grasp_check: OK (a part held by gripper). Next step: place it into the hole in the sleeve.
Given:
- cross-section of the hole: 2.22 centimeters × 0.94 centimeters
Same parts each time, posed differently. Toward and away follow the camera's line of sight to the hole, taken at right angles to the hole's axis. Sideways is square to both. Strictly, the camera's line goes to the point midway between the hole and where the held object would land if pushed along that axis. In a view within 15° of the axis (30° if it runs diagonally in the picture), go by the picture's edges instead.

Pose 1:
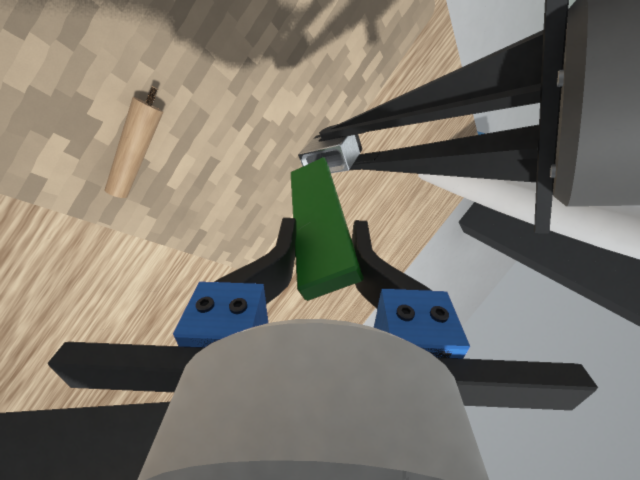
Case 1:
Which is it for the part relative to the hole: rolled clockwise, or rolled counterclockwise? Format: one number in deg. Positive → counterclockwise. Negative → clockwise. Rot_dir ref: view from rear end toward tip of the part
1.1
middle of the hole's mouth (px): [322, 162]
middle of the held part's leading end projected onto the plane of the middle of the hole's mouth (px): [319, 158]

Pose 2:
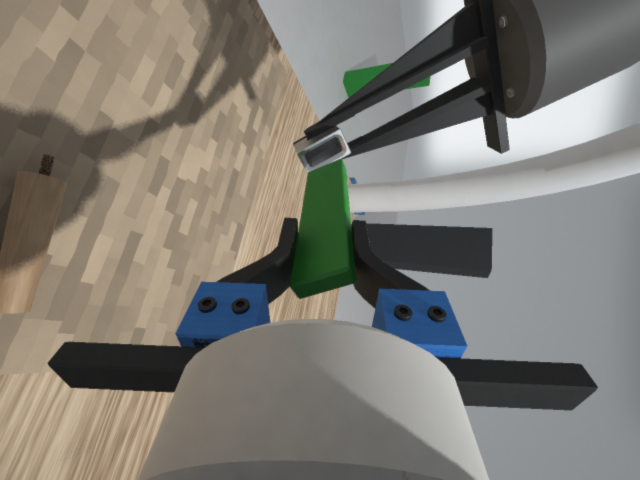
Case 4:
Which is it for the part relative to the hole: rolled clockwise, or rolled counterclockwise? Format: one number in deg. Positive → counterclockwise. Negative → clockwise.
-1.7
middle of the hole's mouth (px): [324, 153]
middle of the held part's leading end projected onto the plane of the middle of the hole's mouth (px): [321, 162]

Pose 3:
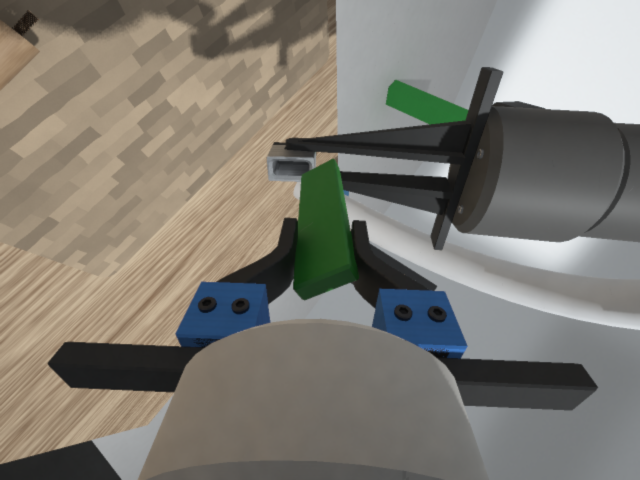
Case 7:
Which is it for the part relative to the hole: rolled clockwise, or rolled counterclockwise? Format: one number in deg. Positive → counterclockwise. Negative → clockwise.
29.7
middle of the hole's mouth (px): [290, 169]
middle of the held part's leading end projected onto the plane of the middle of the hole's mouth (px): [321, 159]

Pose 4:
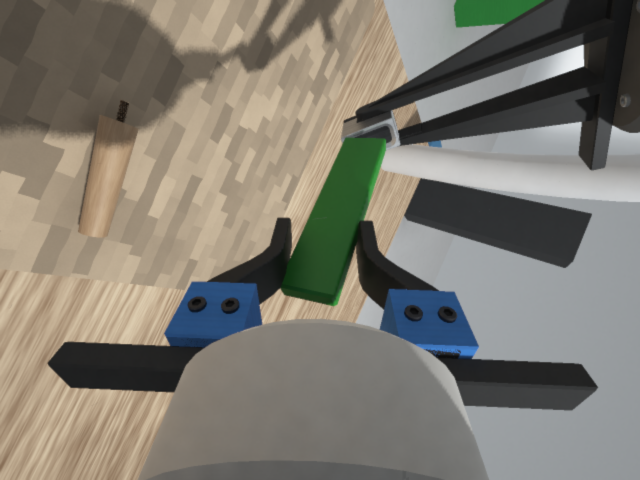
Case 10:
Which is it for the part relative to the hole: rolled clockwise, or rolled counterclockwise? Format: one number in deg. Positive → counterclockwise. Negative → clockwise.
-16.3
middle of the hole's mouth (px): [370, 142]
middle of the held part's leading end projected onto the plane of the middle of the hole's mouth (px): [365, 132]

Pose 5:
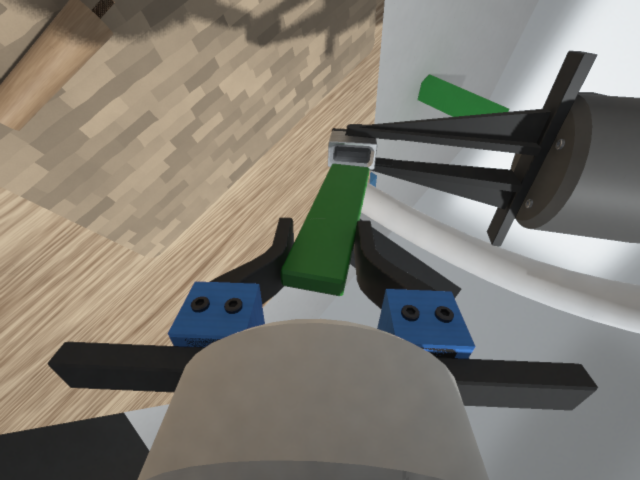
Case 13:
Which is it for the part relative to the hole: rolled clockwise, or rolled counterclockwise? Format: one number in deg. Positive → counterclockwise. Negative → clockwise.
0.0
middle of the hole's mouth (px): [351, 156]
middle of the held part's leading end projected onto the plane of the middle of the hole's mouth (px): [351, 155]

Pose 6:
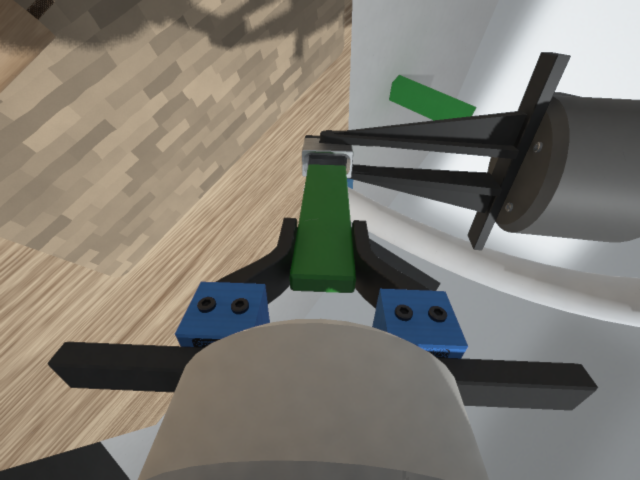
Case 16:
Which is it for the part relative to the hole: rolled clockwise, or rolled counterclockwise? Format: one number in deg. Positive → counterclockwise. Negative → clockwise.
0.0
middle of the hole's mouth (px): [326, 164]
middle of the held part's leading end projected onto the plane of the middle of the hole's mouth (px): [326, 164]

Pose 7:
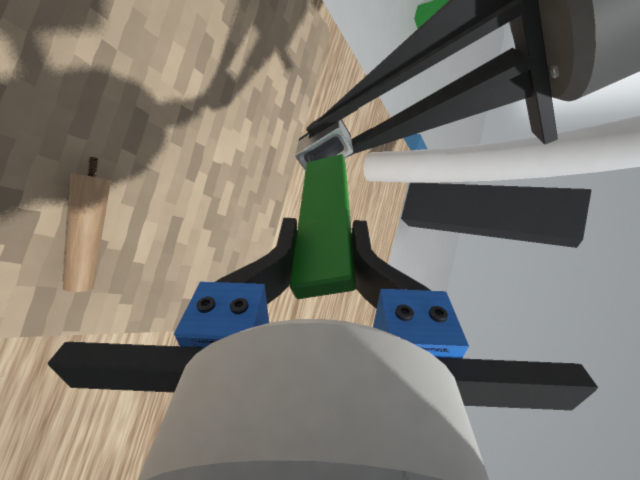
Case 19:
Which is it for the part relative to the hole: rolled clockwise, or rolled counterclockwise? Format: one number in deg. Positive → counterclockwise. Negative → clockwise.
-17.0
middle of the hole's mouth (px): [323, 154]
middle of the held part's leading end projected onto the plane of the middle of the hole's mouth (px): [326, 158]

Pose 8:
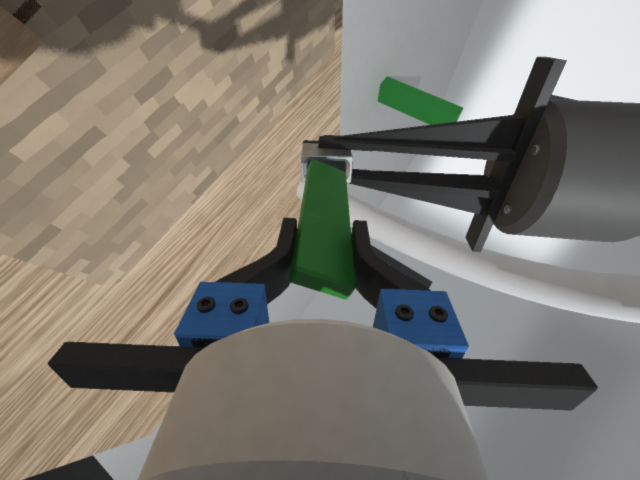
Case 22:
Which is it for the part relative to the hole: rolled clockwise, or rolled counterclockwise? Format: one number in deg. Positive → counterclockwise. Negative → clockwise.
-21.2
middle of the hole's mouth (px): [326, 170]
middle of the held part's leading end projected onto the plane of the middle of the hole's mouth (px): [326, 166]
